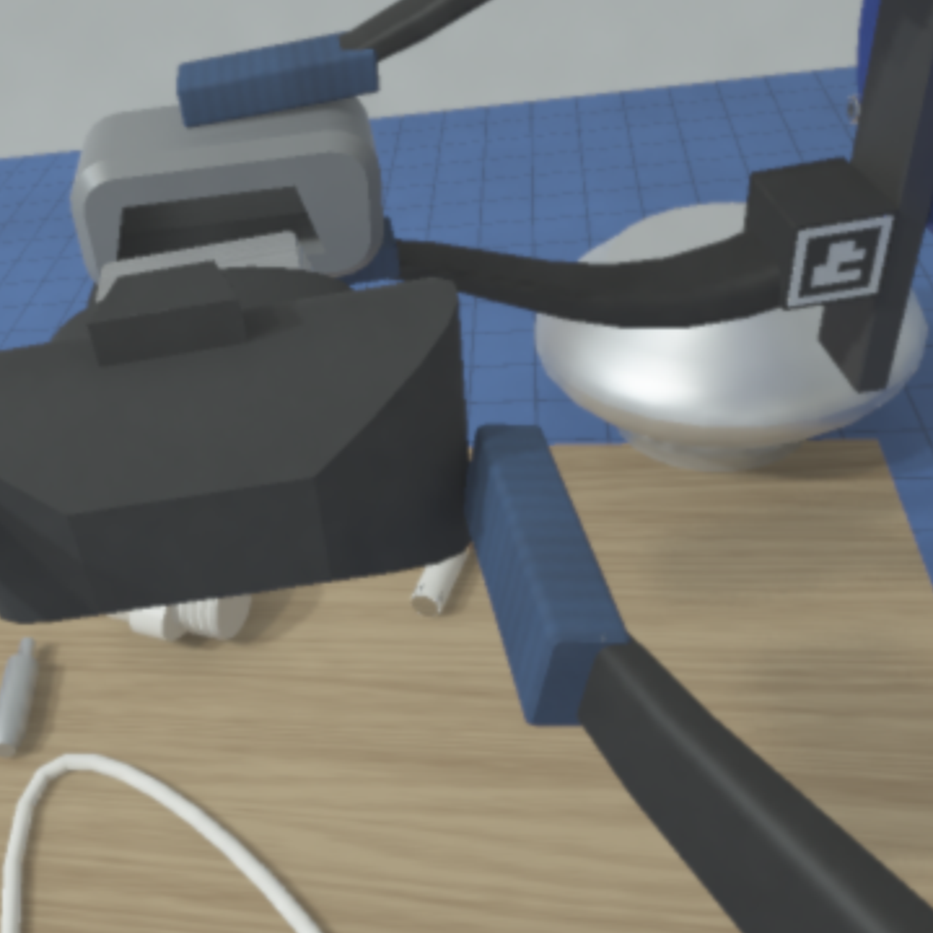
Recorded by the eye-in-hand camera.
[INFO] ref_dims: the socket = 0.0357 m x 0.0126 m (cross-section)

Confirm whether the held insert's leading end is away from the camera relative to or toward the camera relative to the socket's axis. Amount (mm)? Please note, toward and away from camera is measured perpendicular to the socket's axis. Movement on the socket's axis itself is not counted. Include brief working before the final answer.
Leading end at (205, 281), socket at (213, 231)
Gap along the axis ≈ 25.8 mm
Pushed straight in, it lands at (208, 198)
Its miss has a component of 33.5 px toward the camera
Scale that way ≈ 5.66 px/mm
Offset = 33.5 / 5.66 = 5.9 mm
=> toward, 5.9 mm
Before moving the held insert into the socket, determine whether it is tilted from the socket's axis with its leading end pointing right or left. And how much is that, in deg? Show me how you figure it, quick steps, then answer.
Leading end at (205, 281)
50 mm back along its center line: (202, 498)
If it were straight, that would be at (196, 522)
The difference has a component of 5.8 px right
At about 9.42 px/mm, that's 5.8 / 9.42 = 0.6 mm
Its back end leans asin(0.6 / 50) = 1° that way, so its leading end points left
=> left, 1 degree
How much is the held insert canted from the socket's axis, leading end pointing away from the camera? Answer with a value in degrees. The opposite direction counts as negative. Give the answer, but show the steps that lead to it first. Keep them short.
If it were straight, the held insert would be seen about 31° from end-on
It's seen about 27° from end-on
Its back end leans 31 - 27 = 4° toward the camera, so its leading end points away from the camera
=> 4
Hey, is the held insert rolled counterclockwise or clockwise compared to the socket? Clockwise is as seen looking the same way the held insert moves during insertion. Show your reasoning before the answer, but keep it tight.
Across its leading end, its midline runs from (98, 300) to (314, 262)
Matched to the socket, that would run from (97, 295) to (314, 267)
So it's rolled about 3° counterclockwise
=> counterclockwise
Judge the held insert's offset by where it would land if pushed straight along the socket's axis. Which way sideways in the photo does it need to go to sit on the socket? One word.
right
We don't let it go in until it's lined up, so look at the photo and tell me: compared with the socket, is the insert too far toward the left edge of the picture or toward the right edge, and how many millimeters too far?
Toward the left edge, 1.0 mm
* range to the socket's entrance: 18.3 cm
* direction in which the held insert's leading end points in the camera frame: [-0.02, -0.60, 0.80]
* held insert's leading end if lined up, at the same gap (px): (211, 317)
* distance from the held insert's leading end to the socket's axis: 6.0 mm
